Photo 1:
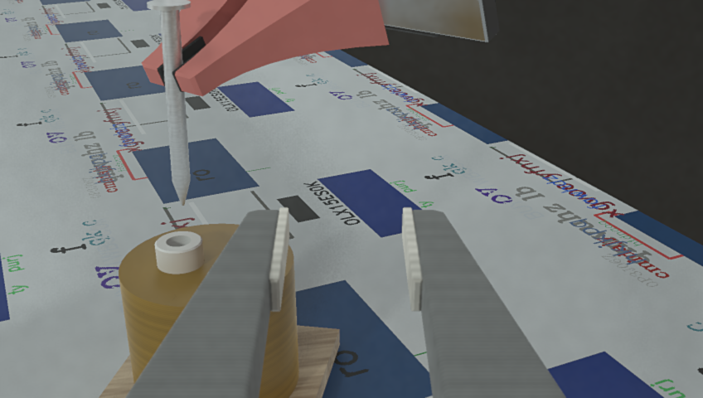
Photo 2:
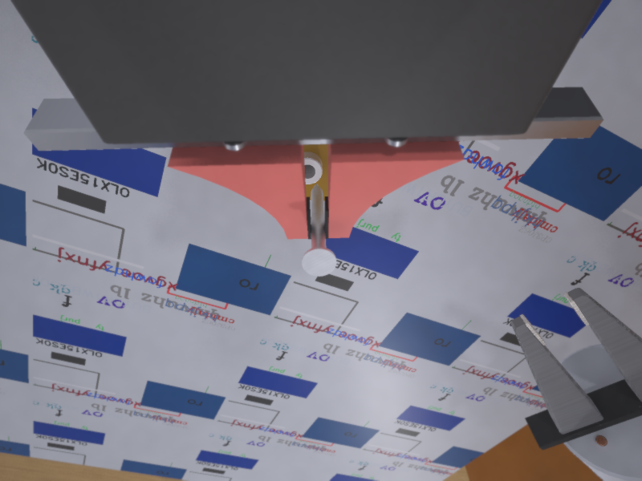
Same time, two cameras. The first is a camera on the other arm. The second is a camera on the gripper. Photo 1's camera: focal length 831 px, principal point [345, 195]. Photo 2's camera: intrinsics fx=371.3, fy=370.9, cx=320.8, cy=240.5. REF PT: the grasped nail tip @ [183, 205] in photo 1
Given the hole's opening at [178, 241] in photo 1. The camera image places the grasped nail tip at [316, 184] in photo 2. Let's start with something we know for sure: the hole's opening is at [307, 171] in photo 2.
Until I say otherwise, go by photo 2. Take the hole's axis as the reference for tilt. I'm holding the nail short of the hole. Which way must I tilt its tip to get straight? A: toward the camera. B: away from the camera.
A

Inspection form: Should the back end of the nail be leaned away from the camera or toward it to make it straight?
The back end should be leaned 2° away from the camera.

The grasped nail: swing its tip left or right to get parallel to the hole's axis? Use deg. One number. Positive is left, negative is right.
0

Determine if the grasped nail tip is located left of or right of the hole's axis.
right

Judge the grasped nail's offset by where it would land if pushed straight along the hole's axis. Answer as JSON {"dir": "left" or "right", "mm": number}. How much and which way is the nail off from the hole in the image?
{"dir": "right", "mm": 4}
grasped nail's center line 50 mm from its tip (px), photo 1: [169, 10]
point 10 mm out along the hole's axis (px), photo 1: [174, 207]
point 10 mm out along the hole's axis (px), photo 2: [307, 182]
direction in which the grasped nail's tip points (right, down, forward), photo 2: [-0.02, -0.57, 0.82]
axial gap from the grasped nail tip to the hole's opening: 12 mm
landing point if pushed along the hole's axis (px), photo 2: [316, 171]
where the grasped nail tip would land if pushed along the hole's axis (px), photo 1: [187, 245]

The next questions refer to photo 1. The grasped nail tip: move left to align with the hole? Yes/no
yes

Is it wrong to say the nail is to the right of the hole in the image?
No
